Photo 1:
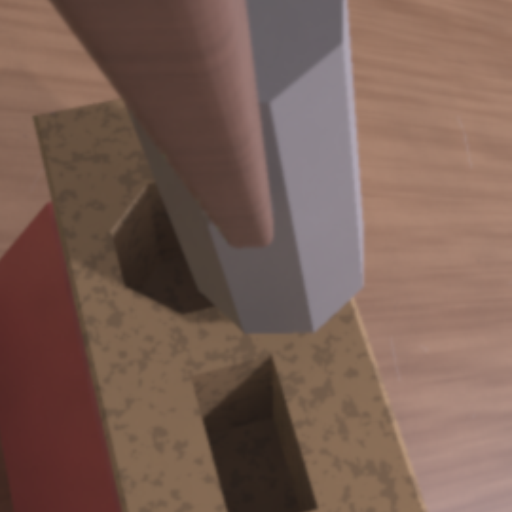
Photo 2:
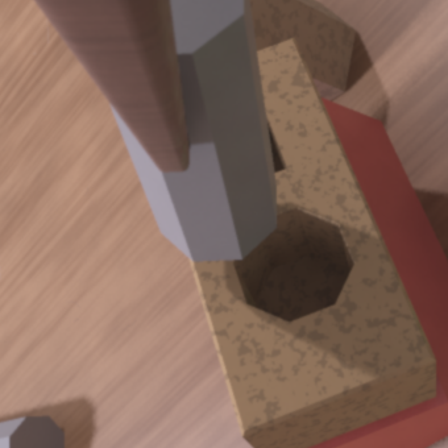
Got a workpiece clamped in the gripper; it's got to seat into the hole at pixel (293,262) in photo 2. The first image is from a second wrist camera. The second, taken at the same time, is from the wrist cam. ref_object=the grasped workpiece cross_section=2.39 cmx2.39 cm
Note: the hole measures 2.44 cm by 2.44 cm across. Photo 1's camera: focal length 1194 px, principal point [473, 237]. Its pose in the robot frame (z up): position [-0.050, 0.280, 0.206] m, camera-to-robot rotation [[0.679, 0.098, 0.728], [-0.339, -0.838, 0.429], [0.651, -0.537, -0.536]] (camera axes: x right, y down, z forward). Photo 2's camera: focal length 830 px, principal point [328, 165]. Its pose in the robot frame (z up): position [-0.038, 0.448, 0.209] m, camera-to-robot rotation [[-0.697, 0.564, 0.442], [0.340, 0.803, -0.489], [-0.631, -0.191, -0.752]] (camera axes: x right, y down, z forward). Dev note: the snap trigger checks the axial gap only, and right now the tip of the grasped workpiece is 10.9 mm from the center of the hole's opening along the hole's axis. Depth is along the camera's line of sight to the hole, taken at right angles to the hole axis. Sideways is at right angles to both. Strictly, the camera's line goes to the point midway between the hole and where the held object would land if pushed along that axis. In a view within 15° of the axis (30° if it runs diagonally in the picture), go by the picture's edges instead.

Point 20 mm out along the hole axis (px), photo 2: [278, 223]

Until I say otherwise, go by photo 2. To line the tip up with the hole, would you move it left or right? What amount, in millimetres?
9.5 mm right
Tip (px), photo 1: [282, 257]
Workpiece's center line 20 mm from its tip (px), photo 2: [205, 155]
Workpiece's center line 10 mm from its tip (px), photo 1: [275, 228]
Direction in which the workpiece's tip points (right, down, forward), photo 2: [0.02, 0.55, 0.83]
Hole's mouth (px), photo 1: [195, 240]
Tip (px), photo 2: [219, 209]
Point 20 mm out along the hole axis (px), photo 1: [187, 171]

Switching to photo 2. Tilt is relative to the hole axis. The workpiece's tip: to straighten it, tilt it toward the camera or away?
Away, by 2°.

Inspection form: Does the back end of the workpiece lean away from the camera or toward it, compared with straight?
The back end leans 2° away from the camera.
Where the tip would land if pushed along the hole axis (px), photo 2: [230, 231]

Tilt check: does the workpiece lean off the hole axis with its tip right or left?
Left

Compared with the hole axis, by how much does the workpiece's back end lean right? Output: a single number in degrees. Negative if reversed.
+6
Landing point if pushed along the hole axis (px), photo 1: [282, 291]

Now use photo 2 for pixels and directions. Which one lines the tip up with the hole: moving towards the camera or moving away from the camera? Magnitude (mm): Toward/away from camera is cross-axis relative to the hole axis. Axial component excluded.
13.2 mm towards

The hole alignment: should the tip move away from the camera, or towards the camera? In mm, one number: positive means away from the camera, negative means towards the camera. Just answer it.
-13.2
